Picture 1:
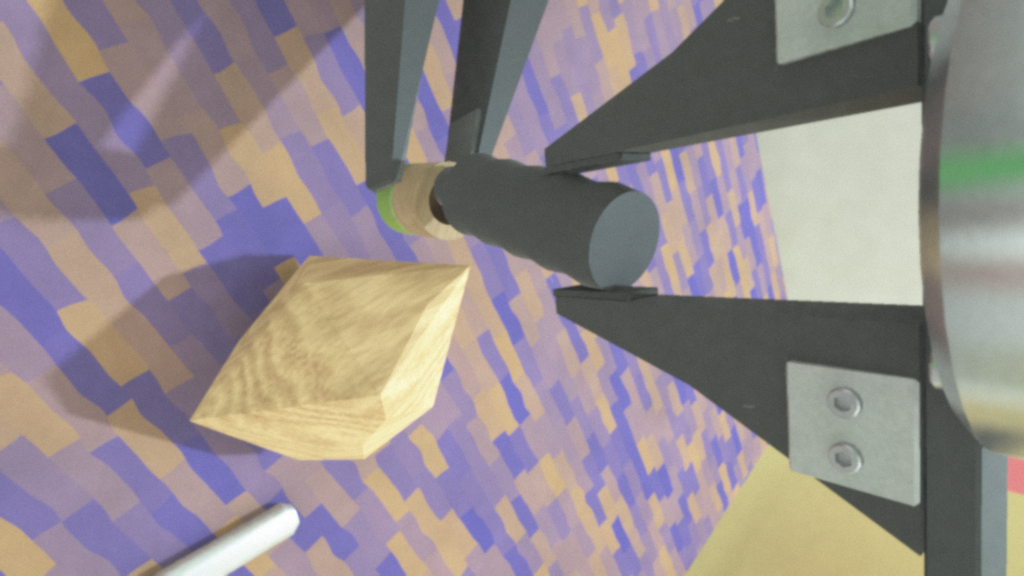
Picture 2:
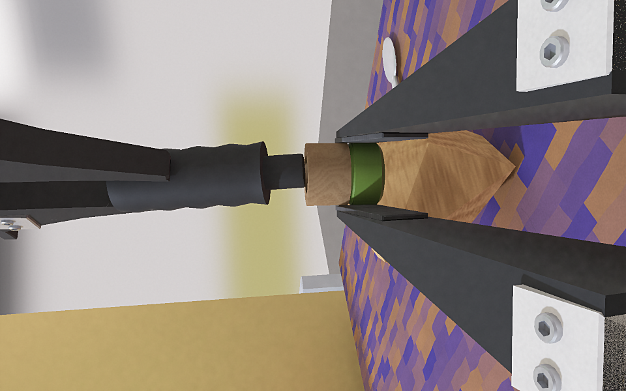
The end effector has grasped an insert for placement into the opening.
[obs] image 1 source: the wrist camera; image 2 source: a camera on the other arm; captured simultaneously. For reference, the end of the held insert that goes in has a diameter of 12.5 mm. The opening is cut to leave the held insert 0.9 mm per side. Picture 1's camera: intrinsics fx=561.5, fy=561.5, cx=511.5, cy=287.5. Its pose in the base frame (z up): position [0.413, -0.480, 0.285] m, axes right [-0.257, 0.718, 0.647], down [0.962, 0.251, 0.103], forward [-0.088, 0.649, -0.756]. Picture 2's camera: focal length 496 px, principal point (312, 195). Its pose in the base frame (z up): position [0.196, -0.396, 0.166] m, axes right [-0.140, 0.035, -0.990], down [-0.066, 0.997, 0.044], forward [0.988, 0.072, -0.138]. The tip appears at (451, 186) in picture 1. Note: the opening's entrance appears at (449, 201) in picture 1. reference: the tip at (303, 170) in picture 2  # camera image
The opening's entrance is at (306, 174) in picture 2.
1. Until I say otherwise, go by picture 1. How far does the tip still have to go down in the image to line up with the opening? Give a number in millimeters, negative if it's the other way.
4.3
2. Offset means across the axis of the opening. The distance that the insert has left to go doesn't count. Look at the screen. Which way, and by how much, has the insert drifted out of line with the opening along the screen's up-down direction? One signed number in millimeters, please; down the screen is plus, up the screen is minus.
-4.3 mm
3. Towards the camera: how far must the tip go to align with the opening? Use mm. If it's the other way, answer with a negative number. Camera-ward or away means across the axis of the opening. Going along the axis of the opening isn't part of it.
-0.3
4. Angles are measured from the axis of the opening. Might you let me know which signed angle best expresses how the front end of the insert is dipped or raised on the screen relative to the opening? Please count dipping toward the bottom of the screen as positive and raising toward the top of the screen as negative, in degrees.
-9°
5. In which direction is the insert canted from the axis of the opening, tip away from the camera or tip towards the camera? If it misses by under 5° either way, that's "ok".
ok
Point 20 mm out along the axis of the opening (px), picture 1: (488, 203)
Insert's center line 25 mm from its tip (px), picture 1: (500, 202)
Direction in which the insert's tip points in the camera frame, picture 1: [-0.61, -0.30, 0.74]
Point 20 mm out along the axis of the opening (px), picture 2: (251, 175)
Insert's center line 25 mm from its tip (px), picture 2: (235, 175)
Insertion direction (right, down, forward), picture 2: [1.00, -0.02, 0.09]
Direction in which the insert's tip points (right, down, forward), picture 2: [1.00, -0.06, -0.06]
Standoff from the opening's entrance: 1.1 mm
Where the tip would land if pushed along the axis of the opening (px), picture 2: (306, 170)
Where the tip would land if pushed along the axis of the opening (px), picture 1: (449, 186)
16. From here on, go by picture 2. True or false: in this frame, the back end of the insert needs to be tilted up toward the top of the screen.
True
